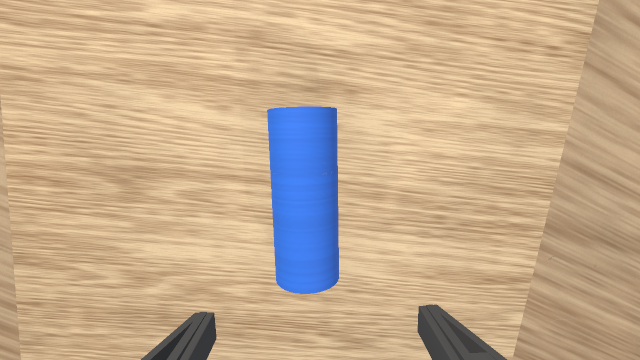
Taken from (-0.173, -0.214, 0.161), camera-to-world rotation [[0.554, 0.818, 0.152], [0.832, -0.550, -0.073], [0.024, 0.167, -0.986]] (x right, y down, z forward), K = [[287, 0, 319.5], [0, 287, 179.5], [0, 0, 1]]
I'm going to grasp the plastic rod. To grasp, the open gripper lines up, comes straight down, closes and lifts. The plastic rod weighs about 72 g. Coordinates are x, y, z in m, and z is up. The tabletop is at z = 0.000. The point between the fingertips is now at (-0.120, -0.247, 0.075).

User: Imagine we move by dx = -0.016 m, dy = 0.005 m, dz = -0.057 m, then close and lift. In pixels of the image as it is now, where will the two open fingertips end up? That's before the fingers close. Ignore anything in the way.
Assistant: (242, 223) and (370, 220)

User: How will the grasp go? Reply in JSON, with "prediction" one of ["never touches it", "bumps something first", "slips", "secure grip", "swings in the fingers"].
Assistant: {"prediction": "secure grip"}
